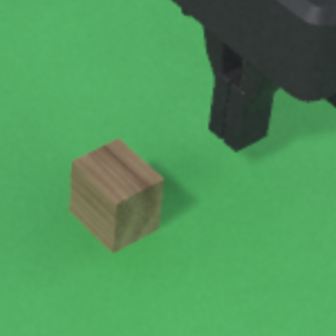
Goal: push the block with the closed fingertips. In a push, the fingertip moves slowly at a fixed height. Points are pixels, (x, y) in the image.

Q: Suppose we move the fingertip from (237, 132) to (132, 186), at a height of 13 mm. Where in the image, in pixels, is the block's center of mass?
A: (115, 195)

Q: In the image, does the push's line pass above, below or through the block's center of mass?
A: Through it

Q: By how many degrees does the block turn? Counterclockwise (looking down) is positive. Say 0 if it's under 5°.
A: 0
